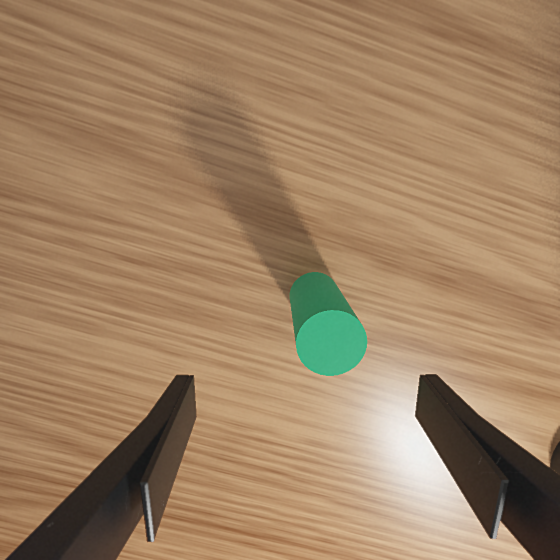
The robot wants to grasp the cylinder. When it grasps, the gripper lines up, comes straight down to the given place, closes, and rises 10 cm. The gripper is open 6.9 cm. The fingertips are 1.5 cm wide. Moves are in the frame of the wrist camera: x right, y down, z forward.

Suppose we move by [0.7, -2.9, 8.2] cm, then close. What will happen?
A finger catches its edge, and pushes it aside.

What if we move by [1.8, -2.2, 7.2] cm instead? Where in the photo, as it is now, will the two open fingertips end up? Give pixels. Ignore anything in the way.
[263, 306] and [395, 306]

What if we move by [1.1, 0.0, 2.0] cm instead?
[239, 378] and [425, 377]

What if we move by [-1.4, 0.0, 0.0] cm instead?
[150, 395] and [371, 395]

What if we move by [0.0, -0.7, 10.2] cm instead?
[236, 328] and [350, 328]

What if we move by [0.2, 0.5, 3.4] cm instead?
[220, 379] and [388, 378]
